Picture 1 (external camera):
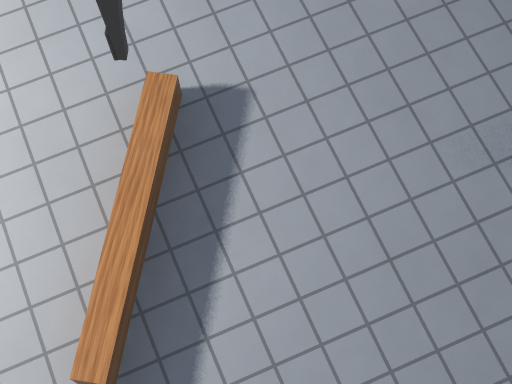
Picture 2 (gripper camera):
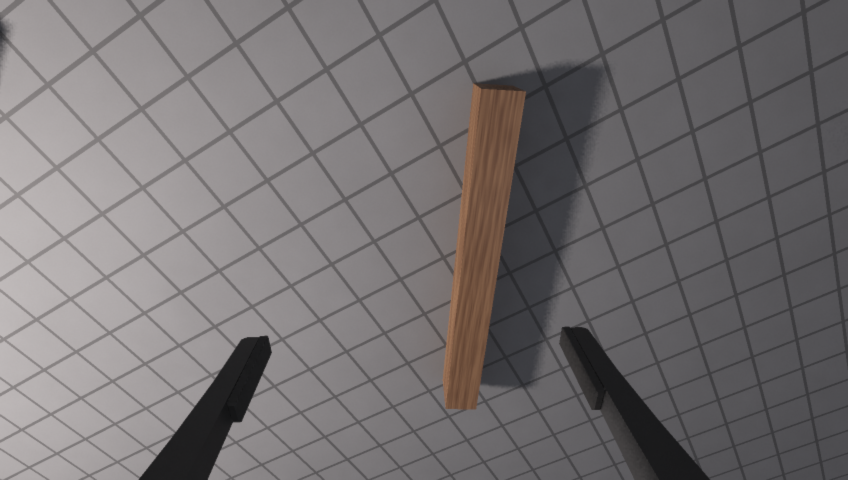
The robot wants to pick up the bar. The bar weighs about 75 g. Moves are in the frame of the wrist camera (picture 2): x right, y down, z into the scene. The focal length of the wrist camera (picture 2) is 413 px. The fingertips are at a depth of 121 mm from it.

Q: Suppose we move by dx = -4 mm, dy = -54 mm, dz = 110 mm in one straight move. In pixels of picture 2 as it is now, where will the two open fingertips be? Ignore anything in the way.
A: [336, 197] and [488, 194]

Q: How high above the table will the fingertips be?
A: 16 mm

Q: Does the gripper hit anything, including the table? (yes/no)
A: yes

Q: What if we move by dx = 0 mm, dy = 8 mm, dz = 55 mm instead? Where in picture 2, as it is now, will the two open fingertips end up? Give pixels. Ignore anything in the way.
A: [318, 329] and [517, 323]

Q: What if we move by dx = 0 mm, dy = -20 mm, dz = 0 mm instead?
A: [270, 273] and [559, 266]

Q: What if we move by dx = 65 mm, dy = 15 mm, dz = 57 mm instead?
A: [472, 344] and [666, 338]

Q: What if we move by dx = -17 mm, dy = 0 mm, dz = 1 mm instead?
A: [213, 343] and [502, 334]
